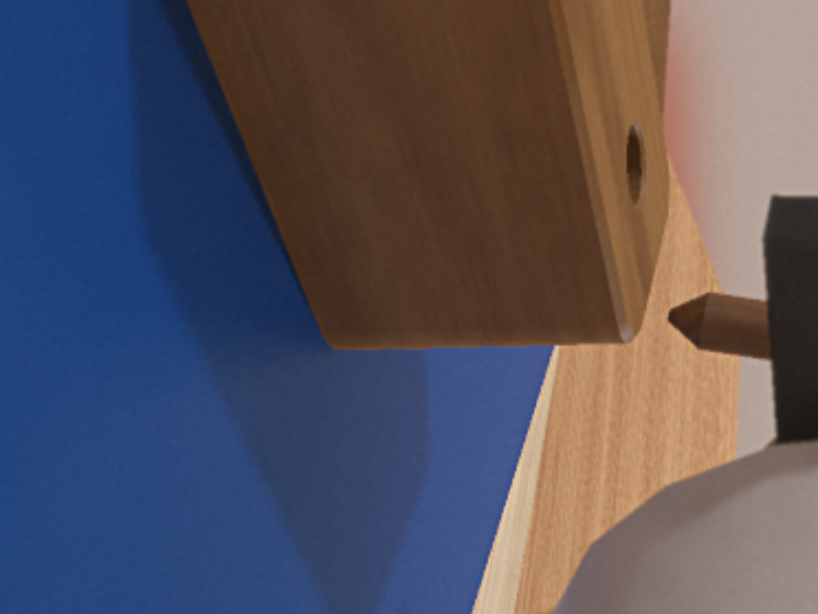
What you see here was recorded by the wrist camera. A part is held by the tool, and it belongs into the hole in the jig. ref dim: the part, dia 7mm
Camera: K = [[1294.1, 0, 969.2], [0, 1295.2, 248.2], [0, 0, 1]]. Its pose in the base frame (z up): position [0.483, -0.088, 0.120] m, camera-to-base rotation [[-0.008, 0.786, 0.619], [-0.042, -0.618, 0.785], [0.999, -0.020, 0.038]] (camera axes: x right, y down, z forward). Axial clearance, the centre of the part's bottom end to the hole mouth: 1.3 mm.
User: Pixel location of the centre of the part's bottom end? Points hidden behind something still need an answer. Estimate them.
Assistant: (668,315)
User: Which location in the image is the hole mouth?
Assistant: (636,165)
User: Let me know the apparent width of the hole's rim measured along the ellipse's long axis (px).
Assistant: 81 px
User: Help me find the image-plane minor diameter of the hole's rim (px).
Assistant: 18 px
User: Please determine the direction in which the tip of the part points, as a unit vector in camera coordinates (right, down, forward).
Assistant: [-0.98, -0.17, -0.14]
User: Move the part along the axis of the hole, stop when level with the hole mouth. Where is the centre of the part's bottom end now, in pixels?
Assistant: (657,315)
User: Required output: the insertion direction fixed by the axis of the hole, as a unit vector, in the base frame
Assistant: [0.00, 0.00, -1.00]
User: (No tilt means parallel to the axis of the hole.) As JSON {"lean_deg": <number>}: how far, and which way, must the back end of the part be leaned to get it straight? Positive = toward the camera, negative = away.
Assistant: {"lean_deg": 6}
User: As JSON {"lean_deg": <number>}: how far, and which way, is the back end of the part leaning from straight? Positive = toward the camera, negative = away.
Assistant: {"lean_deg": -6}
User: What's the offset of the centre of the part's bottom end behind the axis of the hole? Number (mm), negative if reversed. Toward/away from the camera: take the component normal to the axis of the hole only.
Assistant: 9
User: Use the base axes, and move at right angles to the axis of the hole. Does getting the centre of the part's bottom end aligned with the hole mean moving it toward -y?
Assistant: no
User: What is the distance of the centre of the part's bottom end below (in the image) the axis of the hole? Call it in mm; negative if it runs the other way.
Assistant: 17
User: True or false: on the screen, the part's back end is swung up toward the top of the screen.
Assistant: False
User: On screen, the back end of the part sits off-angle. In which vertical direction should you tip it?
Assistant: Up
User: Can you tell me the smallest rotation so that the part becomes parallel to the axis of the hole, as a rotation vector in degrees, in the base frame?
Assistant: [-2, -12, 0]
